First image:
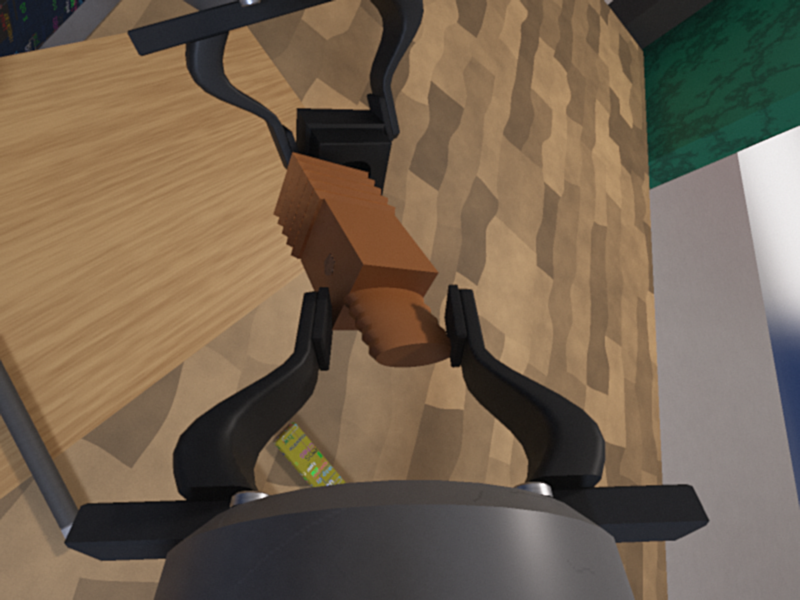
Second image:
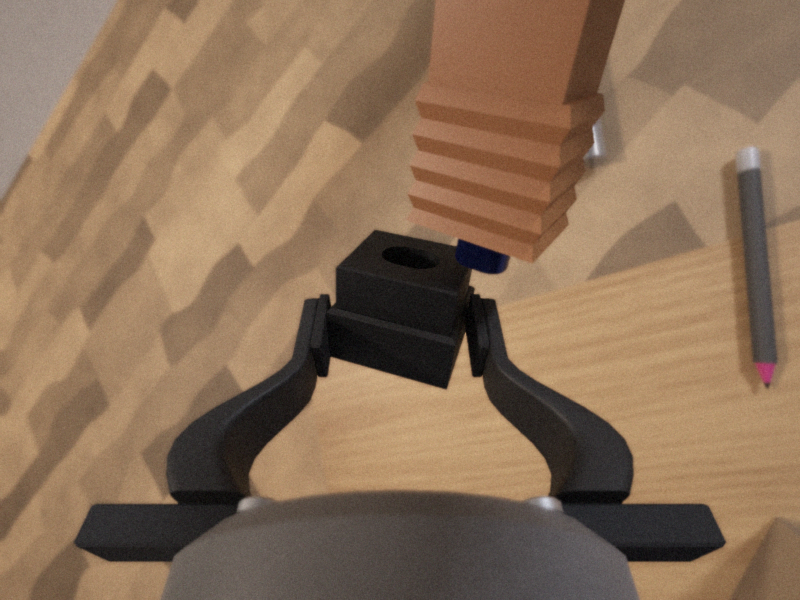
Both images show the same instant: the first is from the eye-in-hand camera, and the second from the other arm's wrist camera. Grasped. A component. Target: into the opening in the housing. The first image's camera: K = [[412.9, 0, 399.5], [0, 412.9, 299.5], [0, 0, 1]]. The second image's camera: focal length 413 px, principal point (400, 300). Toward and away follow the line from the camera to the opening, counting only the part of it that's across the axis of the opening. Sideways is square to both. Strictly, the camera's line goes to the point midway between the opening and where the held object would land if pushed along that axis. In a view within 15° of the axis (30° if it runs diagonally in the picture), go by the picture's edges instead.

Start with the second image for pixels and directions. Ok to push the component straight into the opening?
Not yet. Tilt the component's back end 2° away from the camera, pivoting on its tip. Roll it 17° counterclockwise, as seen from its back end. Shift the component 14.9 mm left and 2.2 mm away from the camera. Then slide it straight in.
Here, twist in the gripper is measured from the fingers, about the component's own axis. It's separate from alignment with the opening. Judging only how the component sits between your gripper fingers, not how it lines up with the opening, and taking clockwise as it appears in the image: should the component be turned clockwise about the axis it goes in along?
No
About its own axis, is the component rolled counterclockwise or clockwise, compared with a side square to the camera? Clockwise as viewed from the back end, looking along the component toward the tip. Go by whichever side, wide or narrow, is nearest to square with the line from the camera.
Clockwise
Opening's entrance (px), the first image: (354, 173)
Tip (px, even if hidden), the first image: (313, 179)
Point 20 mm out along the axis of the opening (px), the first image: (375, 206)
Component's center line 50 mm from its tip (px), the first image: (370, 275)
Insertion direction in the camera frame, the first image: [-0.41, -0.70, 0.59]
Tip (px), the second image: (480, 262)
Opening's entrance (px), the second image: (410, 257)
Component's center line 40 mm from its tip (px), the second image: (526, 34)
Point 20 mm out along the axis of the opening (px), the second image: (420, 163)
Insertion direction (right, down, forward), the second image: [-0.08, 0.84, 0.53]
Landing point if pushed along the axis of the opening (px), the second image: (479, 271)
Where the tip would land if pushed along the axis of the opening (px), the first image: (311, 175)
